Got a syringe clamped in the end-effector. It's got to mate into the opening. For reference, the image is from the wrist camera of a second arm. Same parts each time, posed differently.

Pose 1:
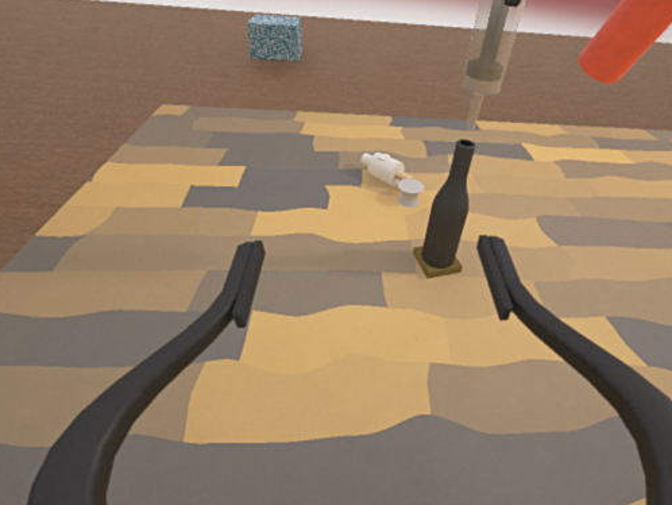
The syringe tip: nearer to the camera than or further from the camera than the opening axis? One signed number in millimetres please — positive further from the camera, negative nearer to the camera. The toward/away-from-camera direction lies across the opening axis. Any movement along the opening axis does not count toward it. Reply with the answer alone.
0.0
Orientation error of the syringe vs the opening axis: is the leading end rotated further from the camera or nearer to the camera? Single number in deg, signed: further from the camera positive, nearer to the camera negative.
0
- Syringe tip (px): (469, 129)
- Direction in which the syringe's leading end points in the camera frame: [-0.08, 0.79, 0.61]

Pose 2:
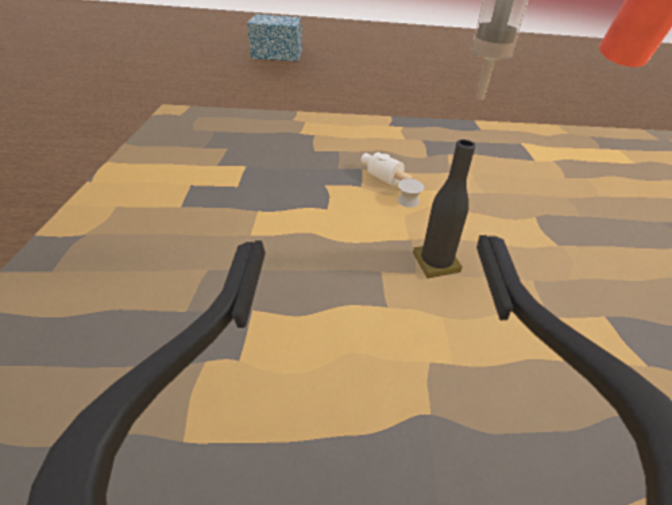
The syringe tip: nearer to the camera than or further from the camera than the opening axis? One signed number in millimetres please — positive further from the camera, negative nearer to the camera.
0.5
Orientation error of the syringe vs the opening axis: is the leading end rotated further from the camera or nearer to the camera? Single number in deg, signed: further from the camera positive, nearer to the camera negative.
0
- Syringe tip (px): (479, 98)
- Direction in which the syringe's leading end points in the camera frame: [-0.08, 0.79, 0.61]

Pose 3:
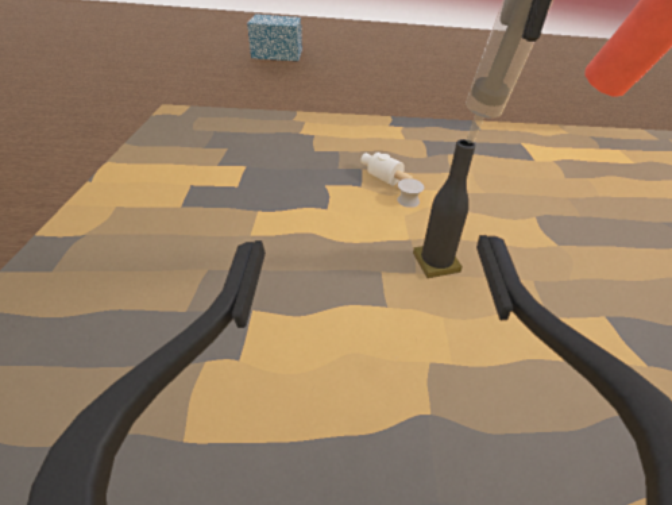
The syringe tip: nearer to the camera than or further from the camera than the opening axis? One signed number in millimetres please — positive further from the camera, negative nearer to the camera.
3.0
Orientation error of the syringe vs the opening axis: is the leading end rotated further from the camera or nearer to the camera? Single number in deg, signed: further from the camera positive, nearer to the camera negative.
11
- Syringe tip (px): (469, 140)
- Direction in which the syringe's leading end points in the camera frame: [-0.13, 0.64, 0.76]

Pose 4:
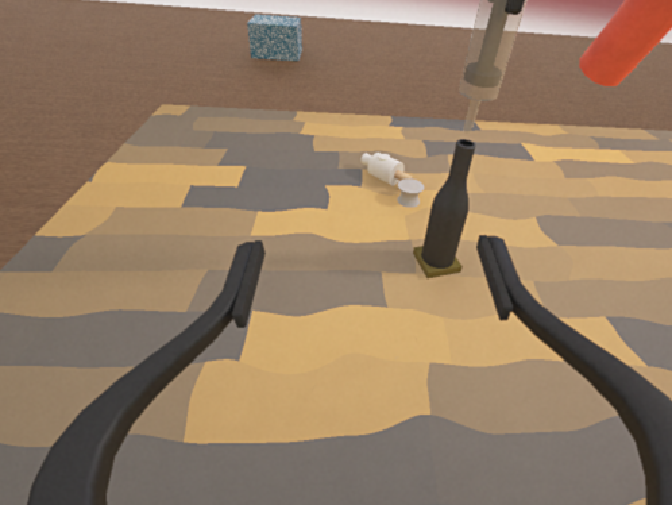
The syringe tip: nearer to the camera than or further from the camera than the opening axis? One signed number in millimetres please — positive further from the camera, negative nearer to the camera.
-0.5
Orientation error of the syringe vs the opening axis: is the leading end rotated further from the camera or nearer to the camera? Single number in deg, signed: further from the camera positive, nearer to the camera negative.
5
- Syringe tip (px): (466, 131)
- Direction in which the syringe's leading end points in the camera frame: [-0.08, 0.74, 0.67]

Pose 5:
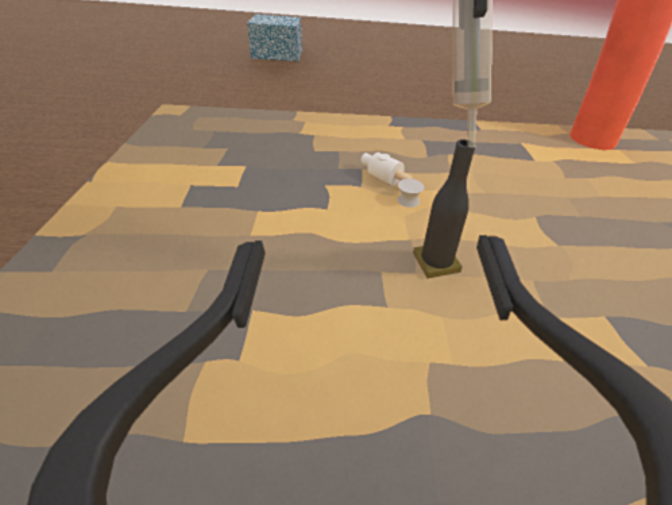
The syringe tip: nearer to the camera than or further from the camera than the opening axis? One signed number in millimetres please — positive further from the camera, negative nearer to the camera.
-5.8
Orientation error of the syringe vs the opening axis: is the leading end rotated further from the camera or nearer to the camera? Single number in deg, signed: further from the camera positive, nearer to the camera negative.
-20
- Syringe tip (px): (471, 146)
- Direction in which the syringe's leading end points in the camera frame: [0.06, 0.97, 0.25]

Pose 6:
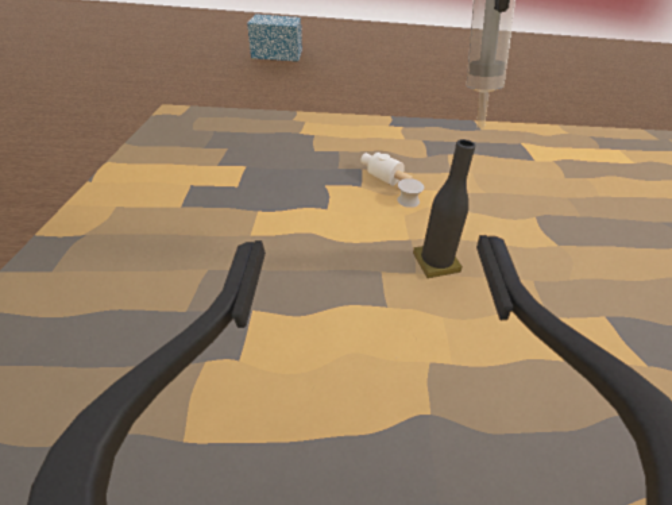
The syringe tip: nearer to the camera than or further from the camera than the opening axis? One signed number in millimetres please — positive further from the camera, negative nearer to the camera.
7.8
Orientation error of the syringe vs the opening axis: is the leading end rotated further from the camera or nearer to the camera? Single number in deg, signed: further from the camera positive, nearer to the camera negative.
-5
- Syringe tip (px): (480, 127)
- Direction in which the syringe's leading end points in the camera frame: [0.04, 0.86, 0.50]

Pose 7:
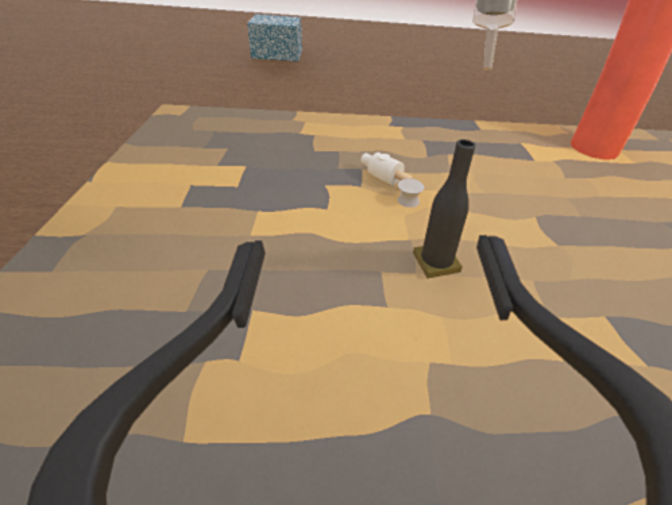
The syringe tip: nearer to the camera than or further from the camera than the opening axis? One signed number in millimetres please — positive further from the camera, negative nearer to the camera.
-3.3
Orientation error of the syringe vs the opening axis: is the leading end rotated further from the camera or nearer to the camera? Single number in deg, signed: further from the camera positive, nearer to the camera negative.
-32
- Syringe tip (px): (487, 68)
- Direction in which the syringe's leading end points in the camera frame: [-0.10, 0.99, 0.08]

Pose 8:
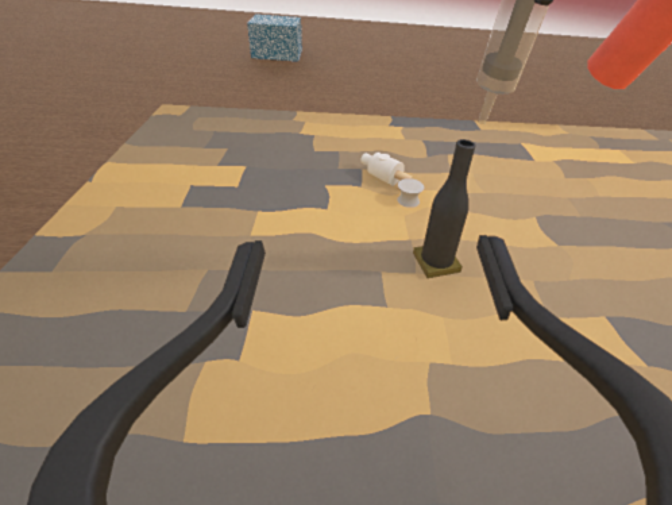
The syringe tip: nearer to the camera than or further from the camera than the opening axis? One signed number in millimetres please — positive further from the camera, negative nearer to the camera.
2.2
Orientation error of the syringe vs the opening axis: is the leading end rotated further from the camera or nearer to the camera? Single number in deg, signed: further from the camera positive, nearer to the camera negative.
10
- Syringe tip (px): (481, 122)
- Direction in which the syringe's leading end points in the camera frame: [-0.09, 0.66, 0.74]
